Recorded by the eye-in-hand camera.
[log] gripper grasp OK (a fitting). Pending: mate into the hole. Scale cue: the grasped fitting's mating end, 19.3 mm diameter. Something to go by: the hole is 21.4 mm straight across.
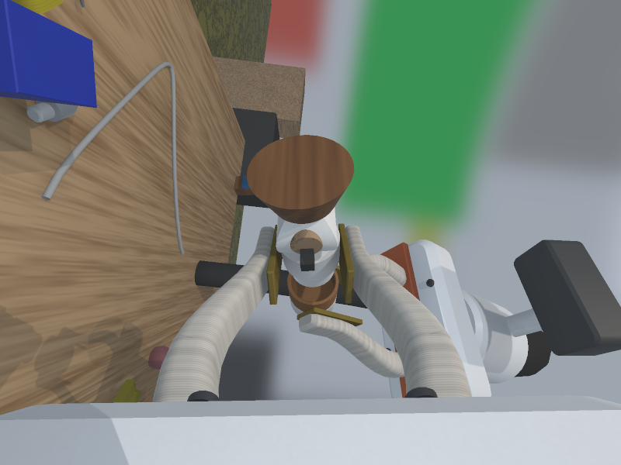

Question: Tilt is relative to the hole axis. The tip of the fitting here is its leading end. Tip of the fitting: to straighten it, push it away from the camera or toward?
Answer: Away
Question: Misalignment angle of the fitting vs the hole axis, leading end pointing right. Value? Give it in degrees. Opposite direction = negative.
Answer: 4
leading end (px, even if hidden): (313, 268)
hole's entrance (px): (313, 280)
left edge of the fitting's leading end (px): (292, 269)
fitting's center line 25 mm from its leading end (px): (308, 236)
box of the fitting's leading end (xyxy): [292, 251, 333, 287]
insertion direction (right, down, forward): [0.01, 0.56, 0.83]
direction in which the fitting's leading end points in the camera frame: [0.07, 0.59, 0.81]
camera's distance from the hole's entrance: 14.8 cm
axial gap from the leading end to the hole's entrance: 12.3 mm
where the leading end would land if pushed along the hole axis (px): (313, 280)
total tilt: 4°
